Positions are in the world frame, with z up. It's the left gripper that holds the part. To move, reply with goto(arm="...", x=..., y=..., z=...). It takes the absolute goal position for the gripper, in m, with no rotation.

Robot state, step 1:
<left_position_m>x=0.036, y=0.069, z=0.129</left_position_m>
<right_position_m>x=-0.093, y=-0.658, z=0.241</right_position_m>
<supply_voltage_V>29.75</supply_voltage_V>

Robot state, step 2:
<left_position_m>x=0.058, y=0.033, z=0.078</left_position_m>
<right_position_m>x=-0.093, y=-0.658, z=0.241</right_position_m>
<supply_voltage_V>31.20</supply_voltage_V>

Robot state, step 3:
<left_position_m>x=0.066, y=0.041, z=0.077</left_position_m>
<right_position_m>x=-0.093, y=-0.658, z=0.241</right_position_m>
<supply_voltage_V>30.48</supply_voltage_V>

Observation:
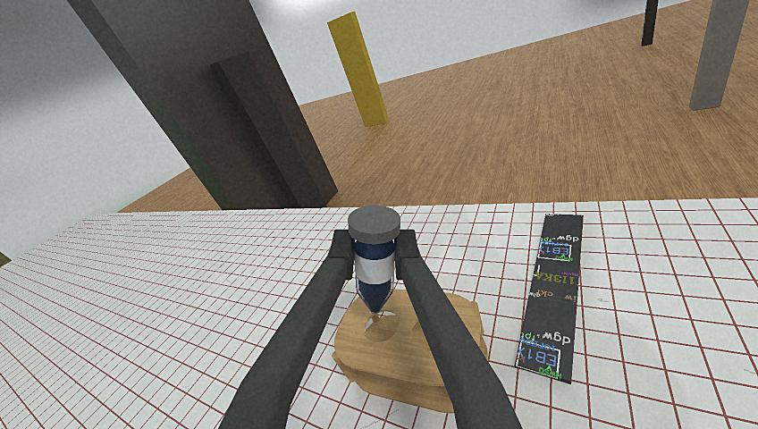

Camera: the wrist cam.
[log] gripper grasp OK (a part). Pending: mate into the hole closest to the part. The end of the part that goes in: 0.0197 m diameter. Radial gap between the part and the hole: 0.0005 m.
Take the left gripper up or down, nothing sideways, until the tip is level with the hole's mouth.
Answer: goto(arm="left", x=0.066, y=0.041, z=0.069)

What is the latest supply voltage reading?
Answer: 30.48 V

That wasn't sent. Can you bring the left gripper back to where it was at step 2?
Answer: goto(arm="left", x=0.058, y=0.033, z=0.078)
